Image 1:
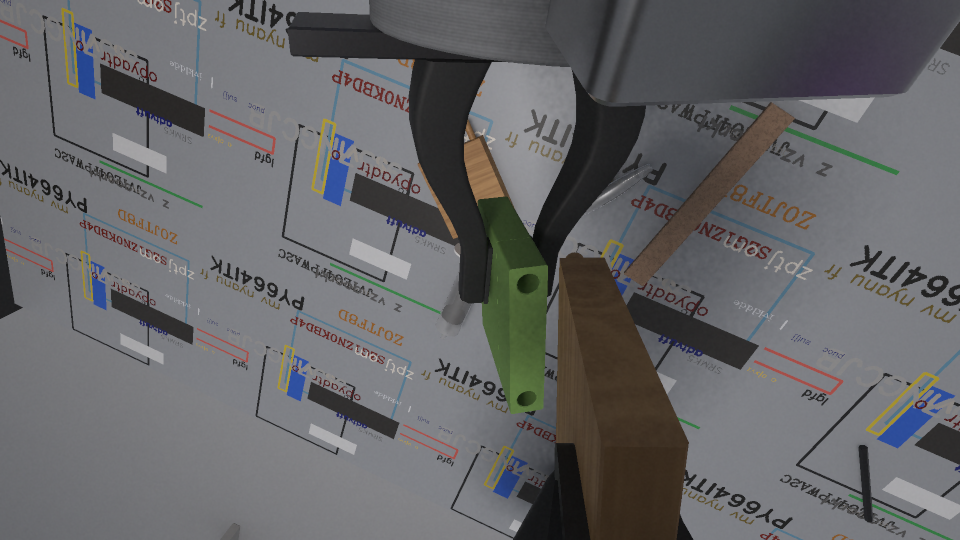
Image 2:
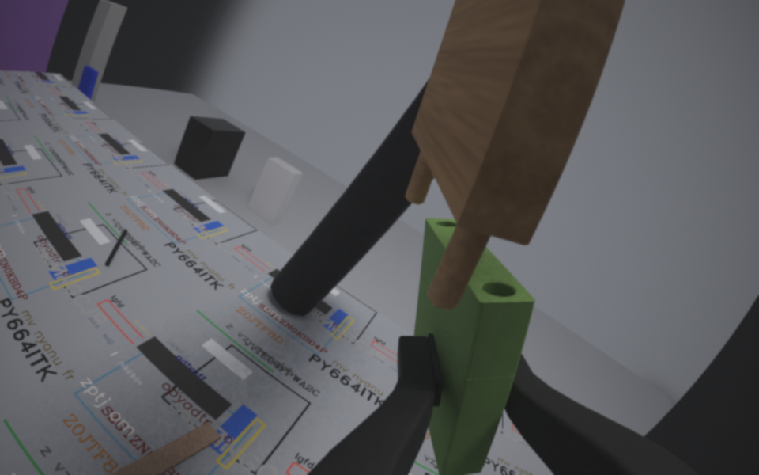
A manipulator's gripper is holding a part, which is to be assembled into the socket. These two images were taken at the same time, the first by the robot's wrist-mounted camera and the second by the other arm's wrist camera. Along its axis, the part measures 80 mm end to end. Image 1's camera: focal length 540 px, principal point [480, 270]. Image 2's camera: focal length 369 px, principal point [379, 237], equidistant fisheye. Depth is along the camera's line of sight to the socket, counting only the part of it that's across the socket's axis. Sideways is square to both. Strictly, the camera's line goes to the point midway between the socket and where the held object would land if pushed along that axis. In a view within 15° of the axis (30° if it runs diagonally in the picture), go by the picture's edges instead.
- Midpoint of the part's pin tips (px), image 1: [572, 331]
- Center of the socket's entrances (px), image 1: [527, 345]
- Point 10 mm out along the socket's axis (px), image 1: [537, 368]
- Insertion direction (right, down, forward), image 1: [-0.18, -0.50, 0.85]
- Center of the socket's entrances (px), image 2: [467, 248]
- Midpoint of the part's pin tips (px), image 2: [424, 239]
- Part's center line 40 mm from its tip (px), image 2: [496, 45]
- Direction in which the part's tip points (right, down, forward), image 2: [-0.29, 0.85, 0.44]
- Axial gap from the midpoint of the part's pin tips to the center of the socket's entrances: 4.0 mm
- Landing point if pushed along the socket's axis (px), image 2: [422, 257]
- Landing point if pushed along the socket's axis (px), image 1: [567, 322]
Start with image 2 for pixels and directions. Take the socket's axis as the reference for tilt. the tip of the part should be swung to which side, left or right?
right
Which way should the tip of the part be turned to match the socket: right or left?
Right
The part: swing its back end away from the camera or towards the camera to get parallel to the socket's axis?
Away
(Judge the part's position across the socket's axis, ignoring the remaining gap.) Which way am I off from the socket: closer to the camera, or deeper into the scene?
Closer to the camera.
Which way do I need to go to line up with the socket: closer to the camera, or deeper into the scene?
Deeper into the scene.
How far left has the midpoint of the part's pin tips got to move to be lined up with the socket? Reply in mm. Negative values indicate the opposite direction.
-9.4
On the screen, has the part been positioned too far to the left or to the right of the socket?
It has been positioned too far to the left.
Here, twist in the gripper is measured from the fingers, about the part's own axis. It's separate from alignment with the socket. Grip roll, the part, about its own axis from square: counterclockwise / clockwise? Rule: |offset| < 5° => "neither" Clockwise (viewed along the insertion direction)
neither
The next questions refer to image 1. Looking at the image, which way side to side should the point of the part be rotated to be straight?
Left
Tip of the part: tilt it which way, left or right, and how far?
9° to the left
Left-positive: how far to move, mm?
12.9 mm
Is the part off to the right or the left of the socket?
It's off to the right.
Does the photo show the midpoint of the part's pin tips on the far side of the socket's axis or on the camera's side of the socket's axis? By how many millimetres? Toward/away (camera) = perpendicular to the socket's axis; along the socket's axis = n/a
Camera's side, 1.6 mm
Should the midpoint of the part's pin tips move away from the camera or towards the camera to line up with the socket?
Away
